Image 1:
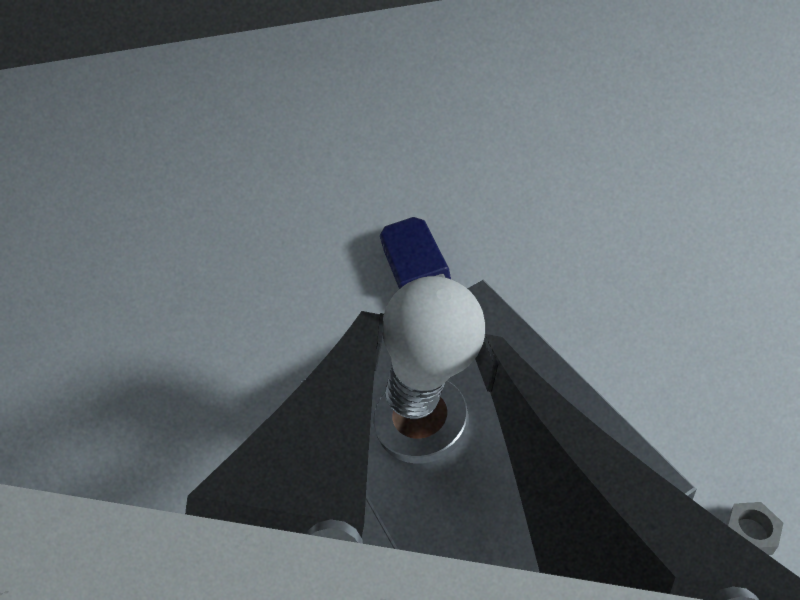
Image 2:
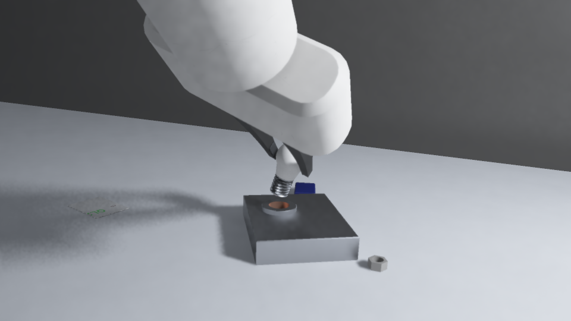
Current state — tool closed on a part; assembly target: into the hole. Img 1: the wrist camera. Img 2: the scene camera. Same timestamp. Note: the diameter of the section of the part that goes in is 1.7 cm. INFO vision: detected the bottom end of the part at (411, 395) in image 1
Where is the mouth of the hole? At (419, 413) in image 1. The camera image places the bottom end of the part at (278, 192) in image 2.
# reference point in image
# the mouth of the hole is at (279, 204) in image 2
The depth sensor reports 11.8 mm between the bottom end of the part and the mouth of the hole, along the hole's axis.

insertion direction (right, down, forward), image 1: [0.17, 0.66, 0.73]
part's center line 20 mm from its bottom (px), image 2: (286, 172)
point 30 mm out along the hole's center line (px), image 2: (280, 172)
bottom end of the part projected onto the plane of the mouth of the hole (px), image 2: (278, 205)
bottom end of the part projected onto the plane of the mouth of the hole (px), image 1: (417, 415)
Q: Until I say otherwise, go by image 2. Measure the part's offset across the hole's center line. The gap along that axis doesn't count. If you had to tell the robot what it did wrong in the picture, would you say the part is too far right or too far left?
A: I'd say it's too far left.
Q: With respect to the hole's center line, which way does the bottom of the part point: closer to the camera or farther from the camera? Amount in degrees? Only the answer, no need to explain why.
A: 9° farther
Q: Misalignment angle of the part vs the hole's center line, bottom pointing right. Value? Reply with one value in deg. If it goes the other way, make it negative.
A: -18
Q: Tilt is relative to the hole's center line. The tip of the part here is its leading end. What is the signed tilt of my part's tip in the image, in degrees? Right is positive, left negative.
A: -18°
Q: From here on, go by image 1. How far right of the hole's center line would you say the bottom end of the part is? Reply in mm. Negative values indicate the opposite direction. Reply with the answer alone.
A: -0.9
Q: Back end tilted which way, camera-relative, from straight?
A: Toward the camera.
